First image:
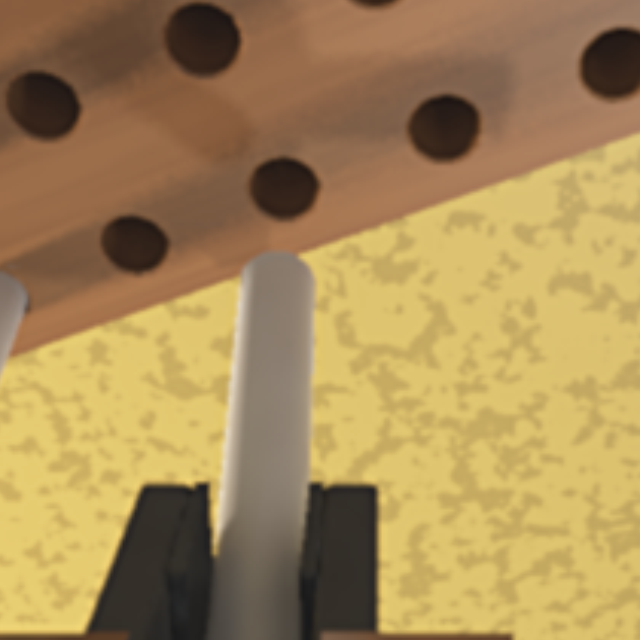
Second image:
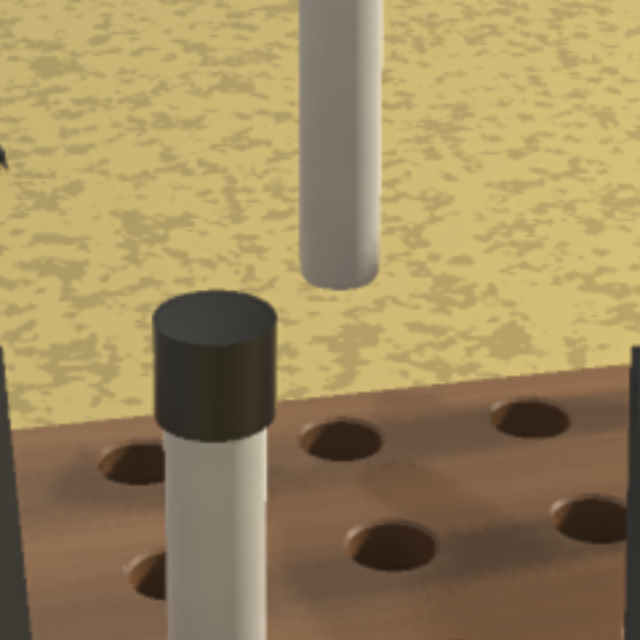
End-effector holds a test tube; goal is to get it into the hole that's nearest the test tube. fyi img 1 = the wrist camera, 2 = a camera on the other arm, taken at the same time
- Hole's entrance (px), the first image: (284,190)
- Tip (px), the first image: (278,277)
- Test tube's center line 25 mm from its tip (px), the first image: (271,397)
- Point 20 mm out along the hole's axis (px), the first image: (276,263)
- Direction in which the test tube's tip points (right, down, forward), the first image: [-0.02, -0.68, 0.74]
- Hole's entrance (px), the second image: (341,438)
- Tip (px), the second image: (339,275)
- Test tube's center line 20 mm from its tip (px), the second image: (340,132)
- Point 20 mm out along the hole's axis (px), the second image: (344,306)
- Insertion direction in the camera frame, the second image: [-0.05, 0.92, 0.39]
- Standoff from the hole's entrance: 25 mm
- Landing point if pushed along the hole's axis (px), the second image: (336,441)
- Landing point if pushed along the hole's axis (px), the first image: (287,185)

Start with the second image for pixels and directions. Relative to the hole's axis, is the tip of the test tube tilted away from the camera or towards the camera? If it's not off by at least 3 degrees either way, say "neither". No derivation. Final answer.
neither

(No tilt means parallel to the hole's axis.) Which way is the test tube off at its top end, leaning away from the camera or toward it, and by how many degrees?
Away from the camera, 2°

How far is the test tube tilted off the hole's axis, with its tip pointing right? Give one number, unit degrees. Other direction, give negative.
1

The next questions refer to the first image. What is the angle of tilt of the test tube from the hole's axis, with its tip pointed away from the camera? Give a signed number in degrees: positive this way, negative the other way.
-2
